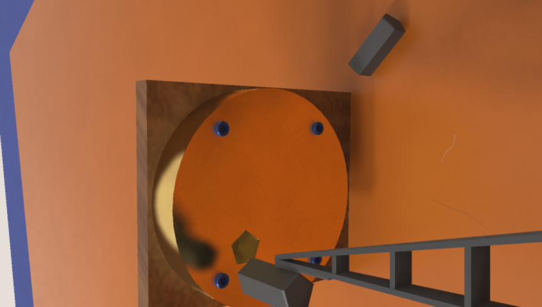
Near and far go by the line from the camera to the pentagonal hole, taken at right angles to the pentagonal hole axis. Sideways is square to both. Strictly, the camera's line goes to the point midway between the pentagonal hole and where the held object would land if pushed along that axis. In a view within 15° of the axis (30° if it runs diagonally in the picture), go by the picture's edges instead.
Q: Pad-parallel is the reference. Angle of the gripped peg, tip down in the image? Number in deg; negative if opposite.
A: 0

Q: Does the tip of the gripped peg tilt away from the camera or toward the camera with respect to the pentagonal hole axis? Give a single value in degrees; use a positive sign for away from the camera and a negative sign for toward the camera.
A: 5

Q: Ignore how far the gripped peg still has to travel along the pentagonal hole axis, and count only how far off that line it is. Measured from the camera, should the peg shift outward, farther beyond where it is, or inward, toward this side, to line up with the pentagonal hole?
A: Outward

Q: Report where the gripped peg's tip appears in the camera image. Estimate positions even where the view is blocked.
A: (251, 275)

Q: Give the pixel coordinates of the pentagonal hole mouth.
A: (245, 248)

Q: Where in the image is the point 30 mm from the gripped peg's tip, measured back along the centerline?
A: (298, 293)

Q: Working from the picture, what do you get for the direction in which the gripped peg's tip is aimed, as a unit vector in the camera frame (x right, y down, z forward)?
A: [-0.56, 0.00, 0.83]

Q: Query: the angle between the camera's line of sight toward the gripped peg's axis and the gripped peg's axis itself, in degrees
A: 35 deg

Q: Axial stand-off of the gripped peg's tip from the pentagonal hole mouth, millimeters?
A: 16.6 mm

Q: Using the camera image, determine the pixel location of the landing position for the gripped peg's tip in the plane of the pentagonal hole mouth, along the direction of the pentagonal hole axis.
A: (228, 266)

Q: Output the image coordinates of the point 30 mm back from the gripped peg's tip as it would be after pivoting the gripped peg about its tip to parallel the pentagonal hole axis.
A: (303, 297)
